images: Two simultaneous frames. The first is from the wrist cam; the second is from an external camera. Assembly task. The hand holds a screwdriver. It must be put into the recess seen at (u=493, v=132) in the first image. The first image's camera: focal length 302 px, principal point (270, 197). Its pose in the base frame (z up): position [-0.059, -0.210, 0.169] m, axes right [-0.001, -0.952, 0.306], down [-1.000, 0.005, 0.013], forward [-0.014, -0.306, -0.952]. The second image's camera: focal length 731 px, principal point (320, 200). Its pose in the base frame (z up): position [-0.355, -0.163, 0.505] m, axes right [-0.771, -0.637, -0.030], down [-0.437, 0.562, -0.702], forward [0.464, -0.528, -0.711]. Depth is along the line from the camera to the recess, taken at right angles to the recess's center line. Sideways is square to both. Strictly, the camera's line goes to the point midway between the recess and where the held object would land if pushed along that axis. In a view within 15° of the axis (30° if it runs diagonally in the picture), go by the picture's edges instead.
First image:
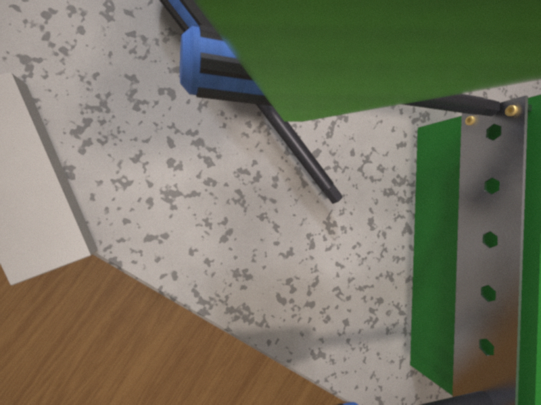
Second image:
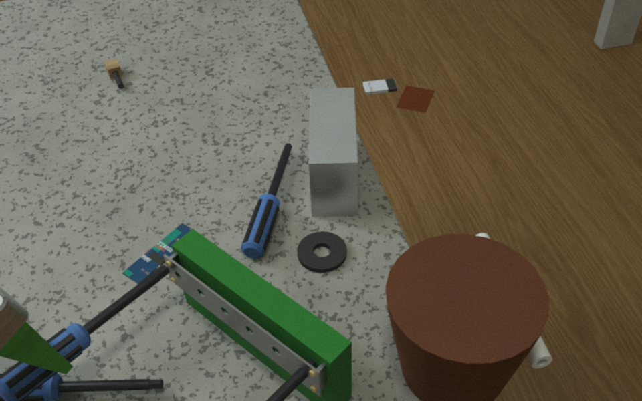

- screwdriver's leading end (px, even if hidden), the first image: (492, 108)
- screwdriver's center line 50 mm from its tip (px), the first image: (413, 96)
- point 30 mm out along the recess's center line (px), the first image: (446, 126)
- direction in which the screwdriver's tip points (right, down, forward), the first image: [0.94, 0.00, 0.34]
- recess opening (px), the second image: (178, 275)
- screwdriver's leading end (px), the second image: (166, 269)
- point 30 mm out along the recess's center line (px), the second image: (148, 299)
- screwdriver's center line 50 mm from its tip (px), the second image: (116, 307)
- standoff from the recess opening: 1.6 mm
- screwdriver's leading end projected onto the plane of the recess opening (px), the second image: (168, 267)
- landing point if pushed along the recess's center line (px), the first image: (494, 108)
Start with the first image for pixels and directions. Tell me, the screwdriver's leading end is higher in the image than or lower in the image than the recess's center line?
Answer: higher
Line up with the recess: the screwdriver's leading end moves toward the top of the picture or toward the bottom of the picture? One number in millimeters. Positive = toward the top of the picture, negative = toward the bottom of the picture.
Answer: -11.0
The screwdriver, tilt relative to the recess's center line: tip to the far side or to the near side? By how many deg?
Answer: far side, 2°
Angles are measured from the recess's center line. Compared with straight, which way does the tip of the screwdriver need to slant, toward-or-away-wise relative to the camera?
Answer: Toward the camera
